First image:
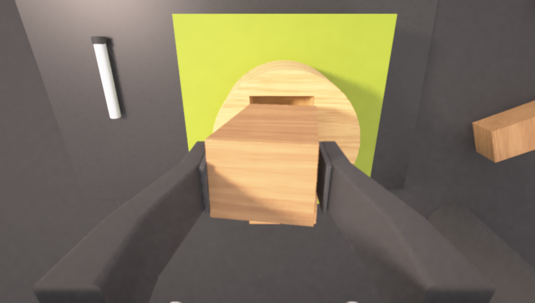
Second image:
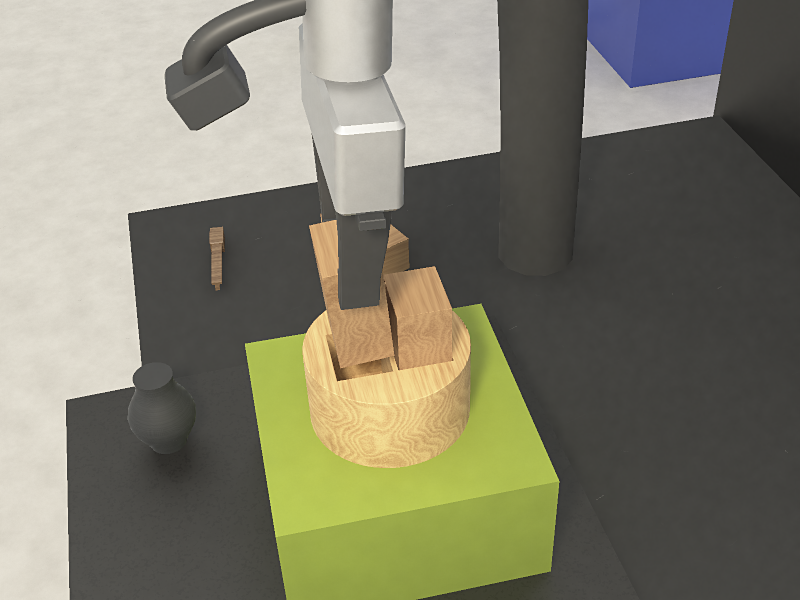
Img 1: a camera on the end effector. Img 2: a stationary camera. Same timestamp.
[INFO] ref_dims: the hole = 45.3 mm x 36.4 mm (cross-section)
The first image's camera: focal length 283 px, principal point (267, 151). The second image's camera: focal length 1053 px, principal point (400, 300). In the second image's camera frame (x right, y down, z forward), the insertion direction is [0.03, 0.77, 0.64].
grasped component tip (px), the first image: (282, 130)
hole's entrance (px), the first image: (281, 121)
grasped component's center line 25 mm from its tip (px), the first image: (277, 140)
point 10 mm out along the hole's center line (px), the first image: (282, 125)
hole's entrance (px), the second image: (358, 352)
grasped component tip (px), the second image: (360, 336)
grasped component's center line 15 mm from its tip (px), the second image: (357, 321)
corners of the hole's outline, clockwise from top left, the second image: (325, 335), (379, 325), (393, 371), (336, 381)
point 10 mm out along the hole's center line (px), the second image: (357, 341)
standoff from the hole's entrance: 1.42 cm
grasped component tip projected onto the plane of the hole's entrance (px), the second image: (361, 352)
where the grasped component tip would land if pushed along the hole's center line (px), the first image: (281, 123)
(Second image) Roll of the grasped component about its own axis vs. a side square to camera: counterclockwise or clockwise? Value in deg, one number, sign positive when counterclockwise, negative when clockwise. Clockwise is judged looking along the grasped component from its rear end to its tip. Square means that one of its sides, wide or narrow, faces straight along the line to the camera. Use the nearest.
+4
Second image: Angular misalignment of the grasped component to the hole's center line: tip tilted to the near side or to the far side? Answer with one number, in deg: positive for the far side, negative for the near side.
+9
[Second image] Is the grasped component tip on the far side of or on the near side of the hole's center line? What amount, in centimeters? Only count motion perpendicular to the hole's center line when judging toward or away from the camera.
0.02 cm to the far side
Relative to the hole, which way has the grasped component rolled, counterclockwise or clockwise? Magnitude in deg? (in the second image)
0°
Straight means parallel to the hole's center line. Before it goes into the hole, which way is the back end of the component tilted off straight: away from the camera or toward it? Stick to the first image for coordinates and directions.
The back end is tilted 6° toward the camera.
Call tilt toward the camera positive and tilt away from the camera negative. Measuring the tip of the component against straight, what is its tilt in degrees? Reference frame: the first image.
-6°
